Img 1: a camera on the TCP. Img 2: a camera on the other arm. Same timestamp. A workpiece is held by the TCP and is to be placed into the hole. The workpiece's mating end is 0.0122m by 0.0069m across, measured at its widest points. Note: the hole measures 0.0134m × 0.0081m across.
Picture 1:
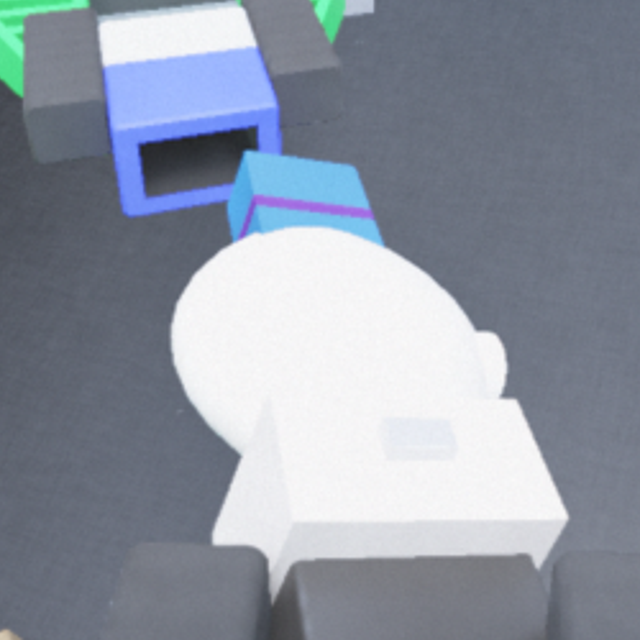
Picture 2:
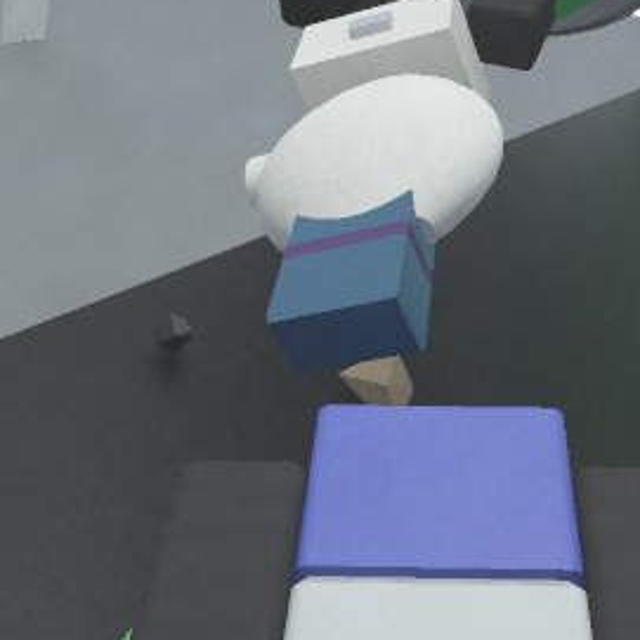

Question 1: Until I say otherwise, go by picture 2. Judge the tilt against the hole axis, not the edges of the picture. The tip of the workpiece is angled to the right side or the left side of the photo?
It is angled to the left side.
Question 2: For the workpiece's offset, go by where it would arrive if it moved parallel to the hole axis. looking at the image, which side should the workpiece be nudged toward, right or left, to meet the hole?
right
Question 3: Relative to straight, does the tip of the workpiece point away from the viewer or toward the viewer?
away
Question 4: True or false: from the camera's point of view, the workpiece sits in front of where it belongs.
True
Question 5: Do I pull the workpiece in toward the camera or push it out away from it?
Push it out away from the camera, 2 mm.
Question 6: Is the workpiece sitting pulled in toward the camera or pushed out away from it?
Pulled in toward the camera, 2 mm.
